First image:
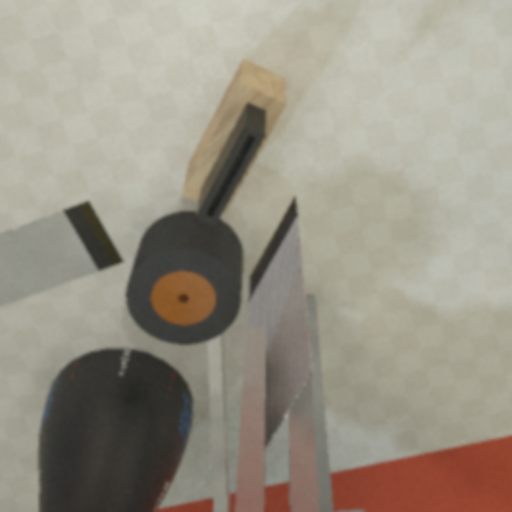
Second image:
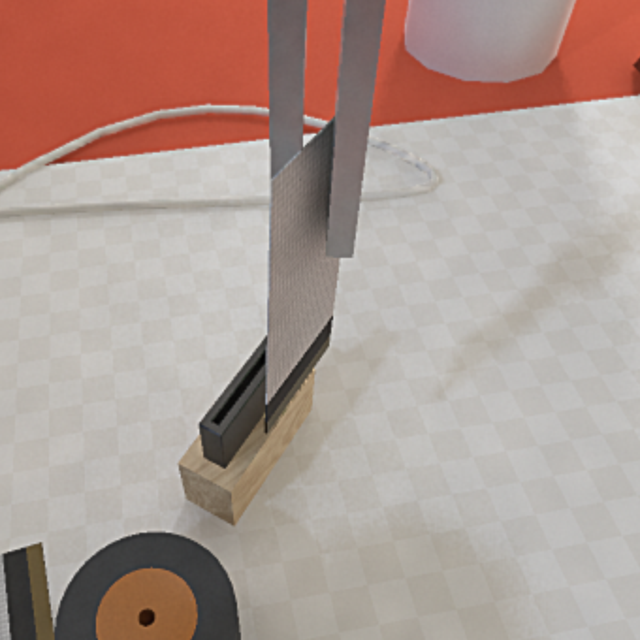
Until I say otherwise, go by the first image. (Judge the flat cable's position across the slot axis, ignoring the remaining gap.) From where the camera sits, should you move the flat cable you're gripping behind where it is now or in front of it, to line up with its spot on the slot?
In front

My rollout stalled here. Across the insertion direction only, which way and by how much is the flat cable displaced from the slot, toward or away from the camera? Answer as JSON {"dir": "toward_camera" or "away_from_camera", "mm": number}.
{"dir": "away_from_camera", "mm": 10}

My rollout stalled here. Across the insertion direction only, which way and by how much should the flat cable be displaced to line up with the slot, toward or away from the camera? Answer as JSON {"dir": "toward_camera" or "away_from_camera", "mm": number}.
{"dir": "toward_camera", "mm": 10}

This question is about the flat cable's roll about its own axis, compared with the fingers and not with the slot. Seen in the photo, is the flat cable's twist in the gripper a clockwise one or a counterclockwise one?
It's a clockwise twist.

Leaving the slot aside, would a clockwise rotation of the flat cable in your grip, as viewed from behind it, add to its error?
Yes

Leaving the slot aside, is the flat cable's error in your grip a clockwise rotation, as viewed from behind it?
Yes

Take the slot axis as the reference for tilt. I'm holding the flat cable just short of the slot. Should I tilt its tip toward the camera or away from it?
Toward the camera.

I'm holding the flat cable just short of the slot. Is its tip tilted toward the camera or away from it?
Away from the camera.

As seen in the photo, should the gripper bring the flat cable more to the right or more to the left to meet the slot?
It should bring it more to the left.

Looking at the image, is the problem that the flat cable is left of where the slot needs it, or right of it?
It's right of it.
